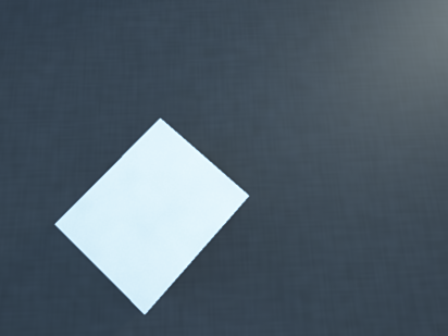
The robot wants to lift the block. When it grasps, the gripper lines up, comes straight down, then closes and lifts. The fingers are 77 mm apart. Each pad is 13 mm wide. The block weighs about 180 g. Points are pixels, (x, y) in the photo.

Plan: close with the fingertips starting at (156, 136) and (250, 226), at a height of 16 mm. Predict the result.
It's held firmly, and lifts cleanly.
